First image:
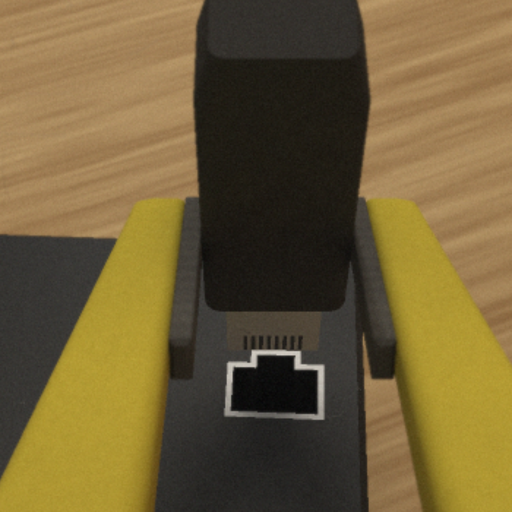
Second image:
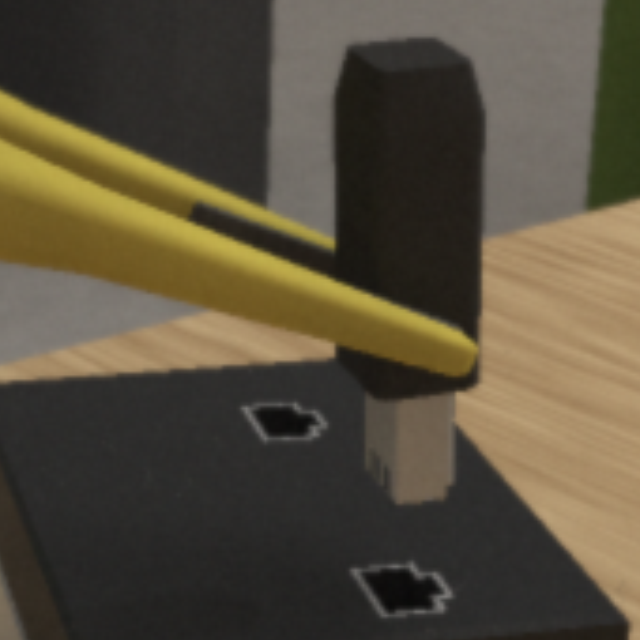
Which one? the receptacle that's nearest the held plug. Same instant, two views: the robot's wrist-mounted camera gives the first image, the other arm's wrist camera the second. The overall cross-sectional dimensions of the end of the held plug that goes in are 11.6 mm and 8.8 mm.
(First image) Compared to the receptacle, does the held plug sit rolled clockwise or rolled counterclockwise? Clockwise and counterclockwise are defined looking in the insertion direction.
Counterclockwise
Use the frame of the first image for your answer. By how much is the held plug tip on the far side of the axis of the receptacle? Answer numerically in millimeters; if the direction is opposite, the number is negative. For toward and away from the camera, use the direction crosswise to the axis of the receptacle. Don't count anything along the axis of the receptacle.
0
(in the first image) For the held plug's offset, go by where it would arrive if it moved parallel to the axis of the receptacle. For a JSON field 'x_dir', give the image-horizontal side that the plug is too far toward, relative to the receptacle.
left
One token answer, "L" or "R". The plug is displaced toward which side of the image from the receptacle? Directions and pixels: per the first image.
L
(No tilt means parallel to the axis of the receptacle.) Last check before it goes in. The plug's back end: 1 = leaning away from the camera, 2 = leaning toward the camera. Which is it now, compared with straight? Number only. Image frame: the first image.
2
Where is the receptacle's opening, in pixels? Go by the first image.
(274, 390)
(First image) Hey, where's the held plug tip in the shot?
(272, 329)
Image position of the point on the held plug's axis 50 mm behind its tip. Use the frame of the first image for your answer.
(281, 54)
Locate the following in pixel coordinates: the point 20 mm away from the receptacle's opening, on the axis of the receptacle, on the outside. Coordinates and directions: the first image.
(278, 308)
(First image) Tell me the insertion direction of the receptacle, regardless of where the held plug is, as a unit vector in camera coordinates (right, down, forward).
[0.00, 0.67, 0.75]
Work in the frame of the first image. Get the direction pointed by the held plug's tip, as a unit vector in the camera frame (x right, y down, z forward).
[0.00, 0.63, 0.78]
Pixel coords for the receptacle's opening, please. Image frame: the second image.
(397, 589)
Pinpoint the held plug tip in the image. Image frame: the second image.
(405, 483)
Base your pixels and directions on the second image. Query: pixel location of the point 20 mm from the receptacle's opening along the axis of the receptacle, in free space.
(406, 447)
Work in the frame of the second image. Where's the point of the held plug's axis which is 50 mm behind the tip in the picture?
(408, 96)
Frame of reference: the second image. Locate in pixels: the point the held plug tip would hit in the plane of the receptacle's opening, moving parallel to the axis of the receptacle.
(399, 587)
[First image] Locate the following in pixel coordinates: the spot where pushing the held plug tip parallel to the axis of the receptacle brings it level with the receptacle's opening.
(270, 387)
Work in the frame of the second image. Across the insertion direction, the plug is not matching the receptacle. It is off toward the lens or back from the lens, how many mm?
Back from the lens, 1 mm.
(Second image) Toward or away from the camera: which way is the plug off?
Away from the camera
